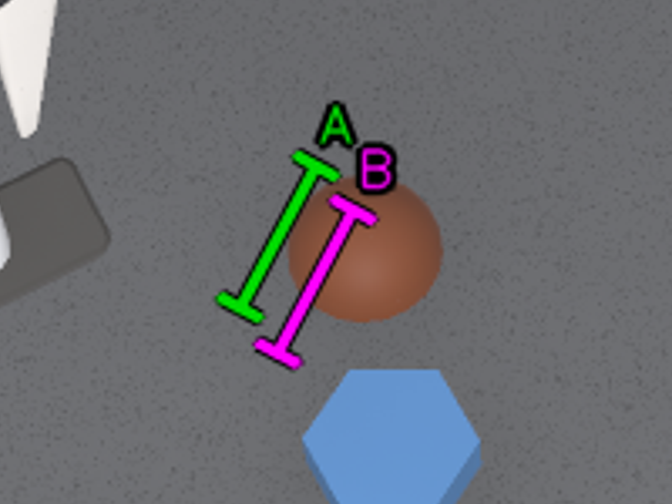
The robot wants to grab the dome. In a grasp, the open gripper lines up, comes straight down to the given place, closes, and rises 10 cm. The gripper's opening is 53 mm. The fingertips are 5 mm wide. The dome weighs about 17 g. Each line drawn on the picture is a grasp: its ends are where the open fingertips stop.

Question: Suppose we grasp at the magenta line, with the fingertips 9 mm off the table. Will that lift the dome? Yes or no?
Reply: No
